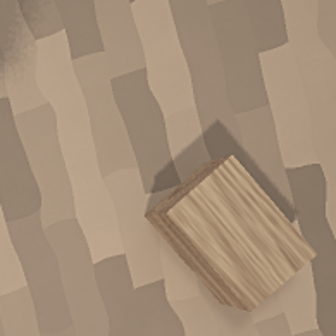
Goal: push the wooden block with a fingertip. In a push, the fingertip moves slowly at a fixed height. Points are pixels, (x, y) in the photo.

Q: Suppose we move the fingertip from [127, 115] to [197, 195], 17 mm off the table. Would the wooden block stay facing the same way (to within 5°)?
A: Yes.
